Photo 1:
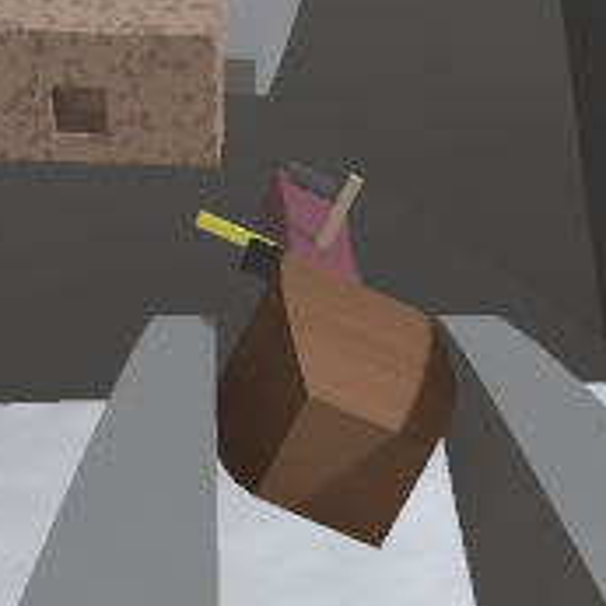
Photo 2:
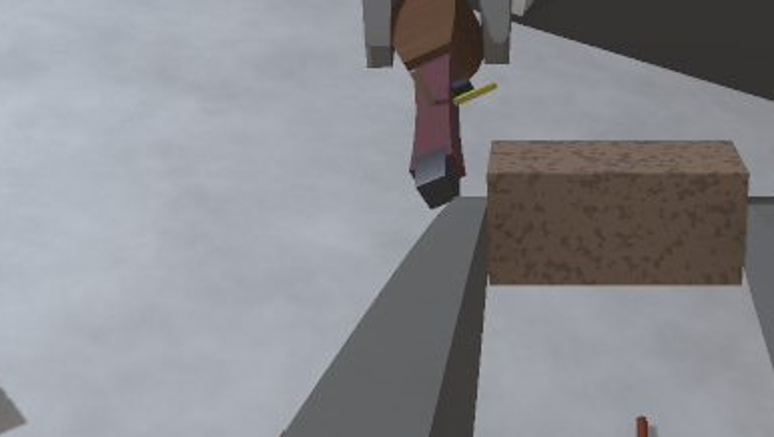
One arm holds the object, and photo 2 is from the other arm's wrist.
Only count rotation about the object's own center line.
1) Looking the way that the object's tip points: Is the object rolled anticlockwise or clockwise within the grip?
Clockwise
